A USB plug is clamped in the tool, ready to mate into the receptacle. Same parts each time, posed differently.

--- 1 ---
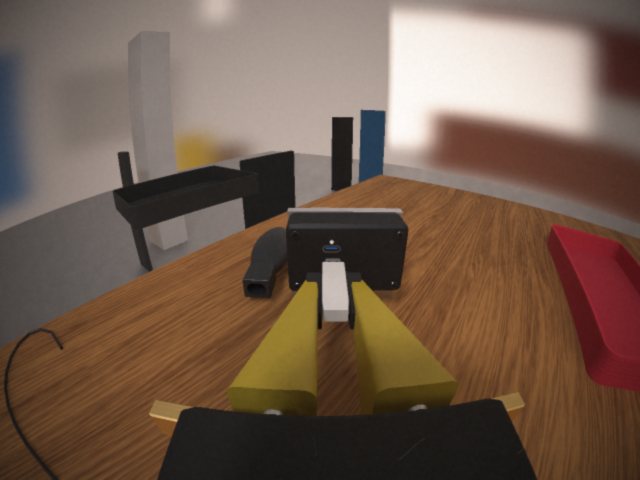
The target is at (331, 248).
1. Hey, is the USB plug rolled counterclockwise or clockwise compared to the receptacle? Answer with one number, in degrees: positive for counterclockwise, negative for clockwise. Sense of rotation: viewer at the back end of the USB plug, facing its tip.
0
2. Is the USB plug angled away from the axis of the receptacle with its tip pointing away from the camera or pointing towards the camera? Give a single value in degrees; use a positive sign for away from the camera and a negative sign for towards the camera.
0
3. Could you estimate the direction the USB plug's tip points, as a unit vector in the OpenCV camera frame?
[0.01, -0.42, 0.91]

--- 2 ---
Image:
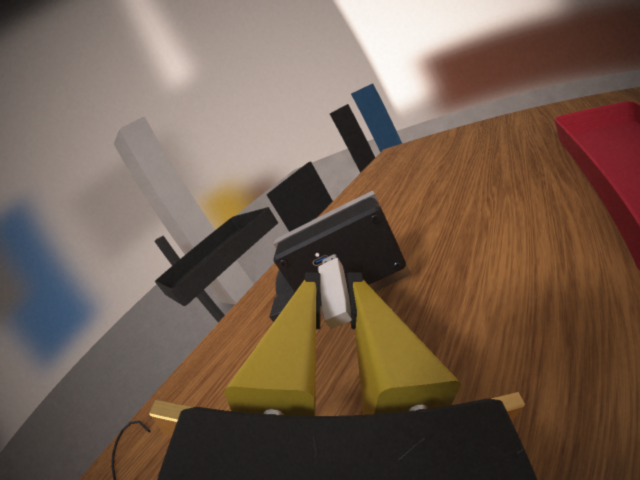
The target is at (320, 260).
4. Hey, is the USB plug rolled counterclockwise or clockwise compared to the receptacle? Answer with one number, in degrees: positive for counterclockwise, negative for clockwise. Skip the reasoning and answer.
1
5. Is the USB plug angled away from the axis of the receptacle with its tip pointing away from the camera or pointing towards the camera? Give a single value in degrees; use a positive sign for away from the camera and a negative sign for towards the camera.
-5
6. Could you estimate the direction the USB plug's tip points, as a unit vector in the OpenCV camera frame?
[-0.05, -0.49, 0.87]

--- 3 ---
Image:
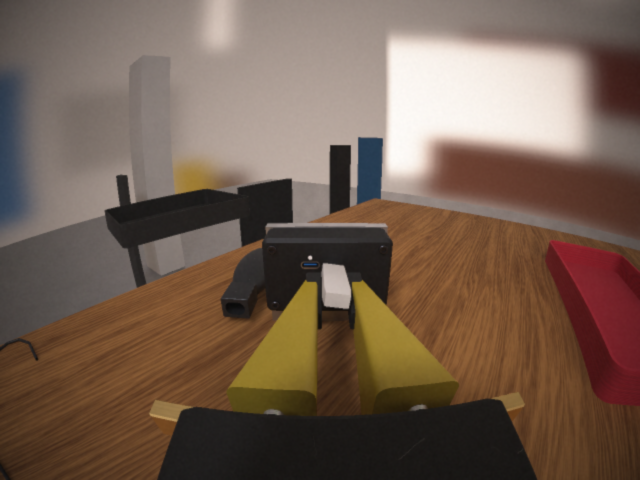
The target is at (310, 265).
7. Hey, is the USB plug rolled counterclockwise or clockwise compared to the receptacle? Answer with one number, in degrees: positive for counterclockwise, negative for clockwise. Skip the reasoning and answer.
-8
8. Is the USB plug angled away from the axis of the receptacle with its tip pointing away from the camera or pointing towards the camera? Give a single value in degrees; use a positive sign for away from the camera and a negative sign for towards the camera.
7
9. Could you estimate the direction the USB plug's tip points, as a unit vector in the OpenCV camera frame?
[-0.01, -0.21, 0.98]

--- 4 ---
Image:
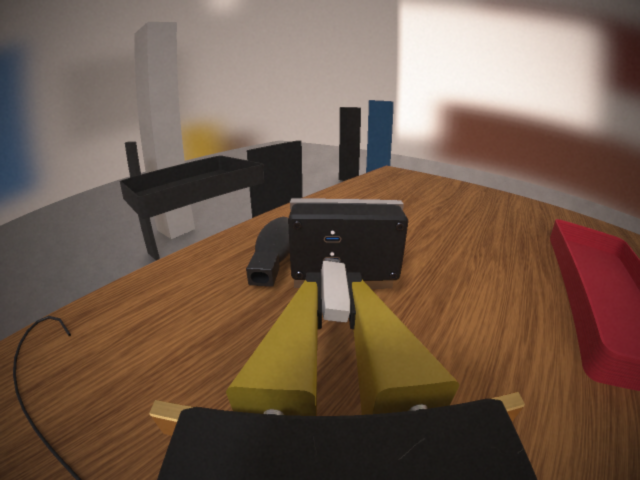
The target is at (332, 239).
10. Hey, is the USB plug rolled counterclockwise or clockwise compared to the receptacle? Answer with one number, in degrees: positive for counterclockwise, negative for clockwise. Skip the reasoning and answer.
-9
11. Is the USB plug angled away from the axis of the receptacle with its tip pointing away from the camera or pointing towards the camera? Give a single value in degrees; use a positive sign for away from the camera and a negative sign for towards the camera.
2
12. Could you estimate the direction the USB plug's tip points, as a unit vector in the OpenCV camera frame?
[0.00, -0.42, 0.91]

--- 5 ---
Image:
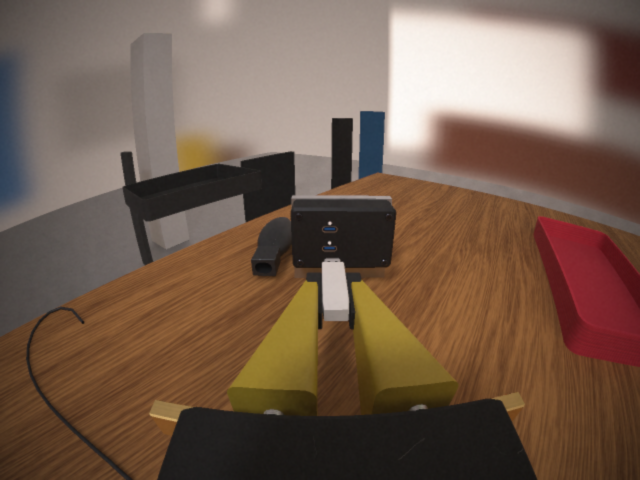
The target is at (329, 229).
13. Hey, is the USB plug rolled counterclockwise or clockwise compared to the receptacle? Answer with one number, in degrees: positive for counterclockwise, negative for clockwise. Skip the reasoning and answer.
0
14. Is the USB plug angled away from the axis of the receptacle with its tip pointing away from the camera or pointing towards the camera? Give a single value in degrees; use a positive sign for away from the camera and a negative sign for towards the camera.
0
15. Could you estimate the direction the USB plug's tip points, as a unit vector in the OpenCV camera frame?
[0.00, -0.42, 0.91]

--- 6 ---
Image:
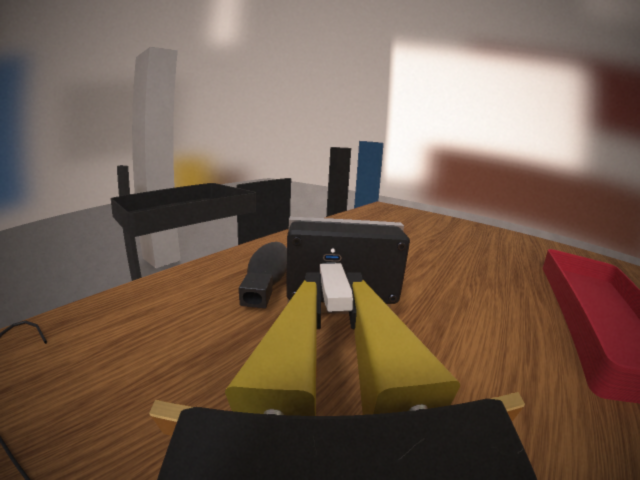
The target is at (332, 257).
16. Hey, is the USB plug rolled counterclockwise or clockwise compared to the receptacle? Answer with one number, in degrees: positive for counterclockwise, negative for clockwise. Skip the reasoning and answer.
3
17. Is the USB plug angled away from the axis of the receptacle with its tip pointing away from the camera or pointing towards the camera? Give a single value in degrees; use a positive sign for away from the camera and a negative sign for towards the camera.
4
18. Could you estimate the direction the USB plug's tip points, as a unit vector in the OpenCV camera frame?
[-0.06, -0.26, 0.96]

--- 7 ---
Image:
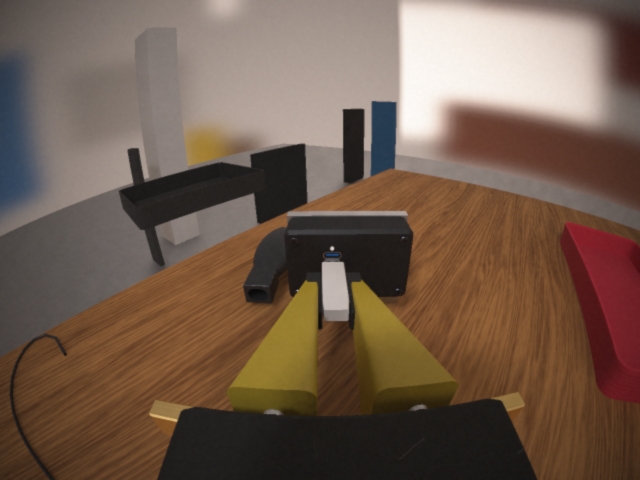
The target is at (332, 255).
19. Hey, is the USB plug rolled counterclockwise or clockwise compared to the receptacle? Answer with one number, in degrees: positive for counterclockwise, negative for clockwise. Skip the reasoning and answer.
-2
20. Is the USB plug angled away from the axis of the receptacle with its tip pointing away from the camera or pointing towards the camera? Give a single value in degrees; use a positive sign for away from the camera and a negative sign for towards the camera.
2
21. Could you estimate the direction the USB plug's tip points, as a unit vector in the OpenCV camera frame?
[0.00, -0.42, 0.91]

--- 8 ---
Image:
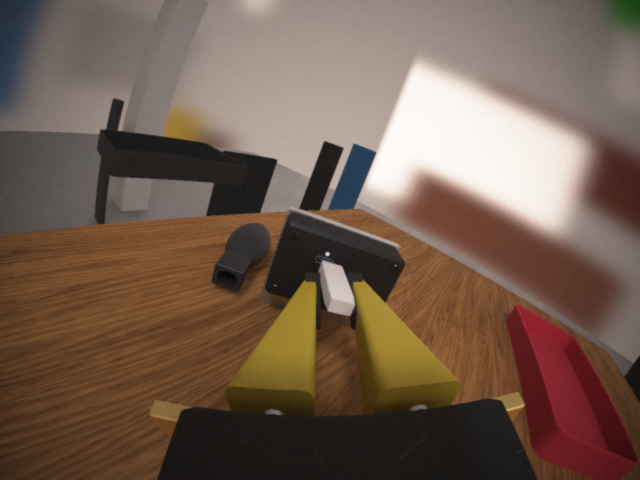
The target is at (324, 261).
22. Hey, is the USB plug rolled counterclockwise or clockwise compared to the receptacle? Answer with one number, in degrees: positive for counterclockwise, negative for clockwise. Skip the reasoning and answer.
2
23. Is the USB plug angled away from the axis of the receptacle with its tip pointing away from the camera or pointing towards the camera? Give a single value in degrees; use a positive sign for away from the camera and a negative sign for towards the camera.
3
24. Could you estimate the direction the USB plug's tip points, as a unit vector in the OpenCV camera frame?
[-0.08, -0.31, 0.95]
